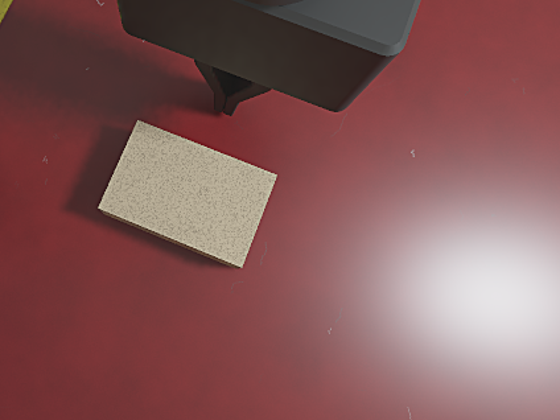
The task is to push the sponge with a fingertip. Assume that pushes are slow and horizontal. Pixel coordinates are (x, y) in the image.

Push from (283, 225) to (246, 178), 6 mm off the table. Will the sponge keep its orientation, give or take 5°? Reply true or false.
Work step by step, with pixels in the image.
In the image, it goes mostly up.
The center of mass is at (187, 195).
The push's line passes right of the center of mass.
Pushing up, right of the center of mass, turns it counterclockwise.
Answer: false
